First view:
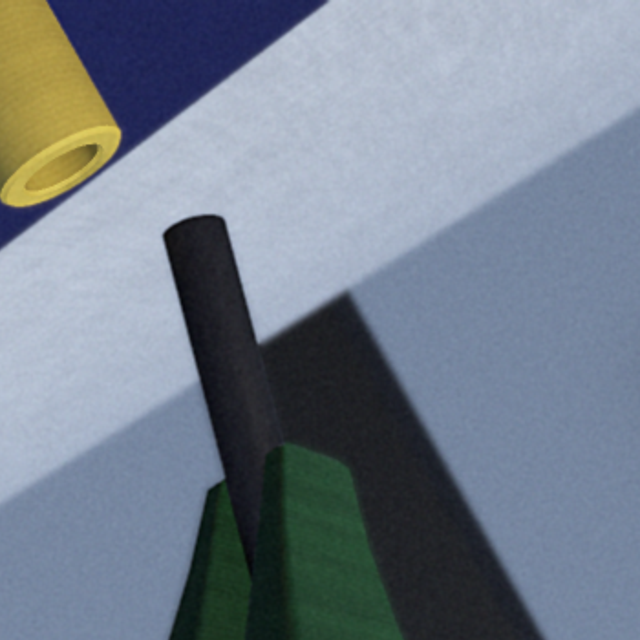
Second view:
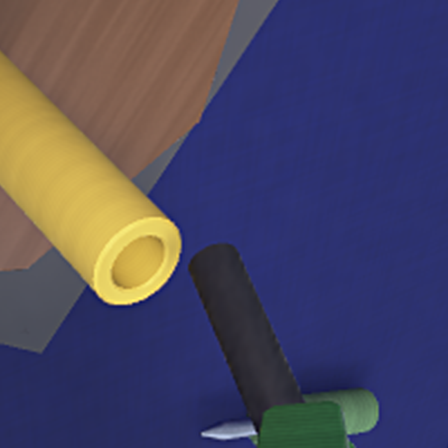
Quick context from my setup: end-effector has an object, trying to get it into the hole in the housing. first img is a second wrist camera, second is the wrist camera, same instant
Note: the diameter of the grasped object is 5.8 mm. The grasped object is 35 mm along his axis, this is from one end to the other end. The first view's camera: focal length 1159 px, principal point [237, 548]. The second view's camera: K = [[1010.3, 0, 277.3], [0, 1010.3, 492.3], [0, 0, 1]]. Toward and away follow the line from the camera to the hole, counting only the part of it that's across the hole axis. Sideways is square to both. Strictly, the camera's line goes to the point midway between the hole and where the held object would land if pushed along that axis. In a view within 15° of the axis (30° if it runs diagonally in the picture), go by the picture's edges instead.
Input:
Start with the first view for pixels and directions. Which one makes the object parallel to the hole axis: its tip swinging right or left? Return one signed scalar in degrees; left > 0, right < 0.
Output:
15
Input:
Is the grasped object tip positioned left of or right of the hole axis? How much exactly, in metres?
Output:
right, 0.007 m
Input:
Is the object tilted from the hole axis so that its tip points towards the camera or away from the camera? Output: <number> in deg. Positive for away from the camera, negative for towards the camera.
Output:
10
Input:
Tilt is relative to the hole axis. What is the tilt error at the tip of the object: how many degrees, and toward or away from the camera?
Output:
10° away from the camera
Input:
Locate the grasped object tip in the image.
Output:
[193, 229]
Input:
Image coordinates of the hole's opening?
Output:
[63, 170]
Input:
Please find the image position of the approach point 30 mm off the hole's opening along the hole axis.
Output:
[233, 468]
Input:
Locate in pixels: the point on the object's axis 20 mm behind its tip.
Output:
[250, 446]
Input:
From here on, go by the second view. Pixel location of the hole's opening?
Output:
[140, 264]
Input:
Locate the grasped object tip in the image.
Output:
[213, 261]
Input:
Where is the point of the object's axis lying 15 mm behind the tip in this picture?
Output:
[262, 374]
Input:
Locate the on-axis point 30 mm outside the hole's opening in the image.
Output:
[298, 432]
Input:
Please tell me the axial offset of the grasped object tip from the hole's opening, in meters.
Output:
0.010 m
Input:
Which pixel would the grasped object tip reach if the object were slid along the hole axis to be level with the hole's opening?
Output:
[161, 208]
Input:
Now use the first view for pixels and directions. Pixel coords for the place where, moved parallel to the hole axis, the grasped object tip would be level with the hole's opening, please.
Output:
[135, 127]
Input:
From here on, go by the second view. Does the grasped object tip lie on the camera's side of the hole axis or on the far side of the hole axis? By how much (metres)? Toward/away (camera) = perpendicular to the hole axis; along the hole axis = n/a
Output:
camera's side, 0.004 m
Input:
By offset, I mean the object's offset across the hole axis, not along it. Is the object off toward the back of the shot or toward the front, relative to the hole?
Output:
Toward the front
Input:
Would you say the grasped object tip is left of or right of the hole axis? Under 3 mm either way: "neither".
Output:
right
